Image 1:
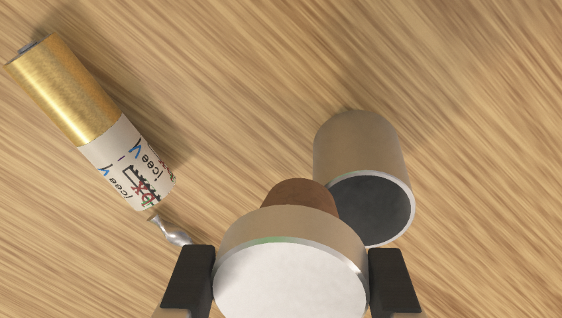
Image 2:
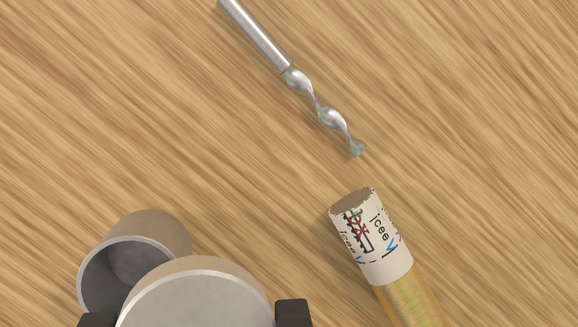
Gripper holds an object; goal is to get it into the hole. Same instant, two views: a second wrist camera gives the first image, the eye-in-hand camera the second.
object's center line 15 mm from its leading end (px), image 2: (197, 313)
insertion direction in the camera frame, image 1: [0.05, -0.57, 0.82]
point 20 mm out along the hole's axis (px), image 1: (369, 256)
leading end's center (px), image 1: (300, 205)
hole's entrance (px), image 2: (130, 286)
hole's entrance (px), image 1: (363, 212)
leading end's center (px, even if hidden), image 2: (197, 294)
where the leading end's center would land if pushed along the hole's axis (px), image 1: (300, 202)
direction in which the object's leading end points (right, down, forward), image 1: [0.10, -0.56, 0.82]
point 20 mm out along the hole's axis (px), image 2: (117, 312)
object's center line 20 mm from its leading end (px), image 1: (294, 249)
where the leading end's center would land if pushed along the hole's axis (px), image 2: (197, 291)

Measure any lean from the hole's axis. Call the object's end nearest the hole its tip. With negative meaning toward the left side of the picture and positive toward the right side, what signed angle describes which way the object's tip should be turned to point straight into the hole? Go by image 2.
+3°

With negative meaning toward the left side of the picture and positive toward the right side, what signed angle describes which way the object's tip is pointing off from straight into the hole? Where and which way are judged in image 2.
-3°
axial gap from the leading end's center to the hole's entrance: 2 mm

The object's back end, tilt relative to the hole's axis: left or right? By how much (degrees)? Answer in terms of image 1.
left, 3 deg

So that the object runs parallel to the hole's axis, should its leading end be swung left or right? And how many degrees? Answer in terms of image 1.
left, 3 deg

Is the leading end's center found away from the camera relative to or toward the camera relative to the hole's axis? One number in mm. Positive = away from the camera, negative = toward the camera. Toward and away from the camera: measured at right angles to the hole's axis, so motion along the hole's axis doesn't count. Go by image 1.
-5

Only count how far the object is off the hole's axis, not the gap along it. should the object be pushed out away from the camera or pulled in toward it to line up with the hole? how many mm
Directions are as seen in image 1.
pushed out away from the camera, 5 mm
